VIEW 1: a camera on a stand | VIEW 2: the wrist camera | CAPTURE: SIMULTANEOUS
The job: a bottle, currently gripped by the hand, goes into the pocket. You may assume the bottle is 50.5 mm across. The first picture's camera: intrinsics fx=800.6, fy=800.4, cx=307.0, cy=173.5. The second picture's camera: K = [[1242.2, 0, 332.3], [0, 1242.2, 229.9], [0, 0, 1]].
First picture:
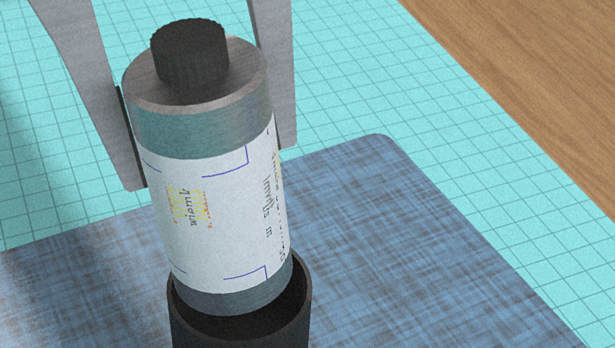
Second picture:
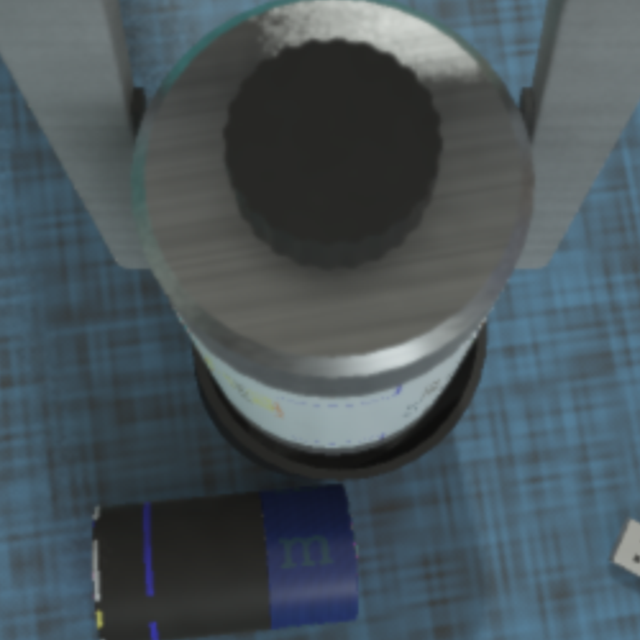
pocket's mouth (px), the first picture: (239, 285)
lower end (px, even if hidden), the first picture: (234, 272)
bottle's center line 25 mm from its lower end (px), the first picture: (225, 230)
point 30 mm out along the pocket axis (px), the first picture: (238, 237)
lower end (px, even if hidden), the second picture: (332, 329)
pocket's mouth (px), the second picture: (341, 328)
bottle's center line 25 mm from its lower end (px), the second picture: (332, 303)
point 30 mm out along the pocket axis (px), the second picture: (357, 310)
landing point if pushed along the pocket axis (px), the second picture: (327, 335)
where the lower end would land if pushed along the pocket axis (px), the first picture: (234, 289)
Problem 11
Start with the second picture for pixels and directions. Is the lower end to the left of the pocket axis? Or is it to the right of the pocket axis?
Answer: left
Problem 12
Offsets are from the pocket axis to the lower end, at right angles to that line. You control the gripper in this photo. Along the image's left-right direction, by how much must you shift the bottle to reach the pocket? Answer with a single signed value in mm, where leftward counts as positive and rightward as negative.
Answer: -3 mm
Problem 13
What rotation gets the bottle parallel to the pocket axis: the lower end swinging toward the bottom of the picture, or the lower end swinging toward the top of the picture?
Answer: up
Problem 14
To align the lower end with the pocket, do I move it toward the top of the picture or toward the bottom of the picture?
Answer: up
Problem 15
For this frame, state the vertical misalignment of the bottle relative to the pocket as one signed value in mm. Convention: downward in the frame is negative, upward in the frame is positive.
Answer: -1 mm
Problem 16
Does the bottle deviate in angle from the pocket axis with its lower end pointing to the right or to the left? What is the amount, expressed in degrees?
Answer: 5.7° right
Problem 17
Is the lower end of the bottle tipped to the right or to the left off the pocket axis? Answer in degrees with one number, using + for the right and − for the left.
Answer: 5.7
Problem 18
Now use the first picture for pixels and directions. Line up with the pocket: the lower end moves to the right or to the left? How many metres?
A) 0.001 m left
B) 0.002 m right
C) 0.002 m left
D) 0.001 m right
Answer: B
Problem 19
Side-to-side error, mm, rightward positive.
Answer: -2 mm
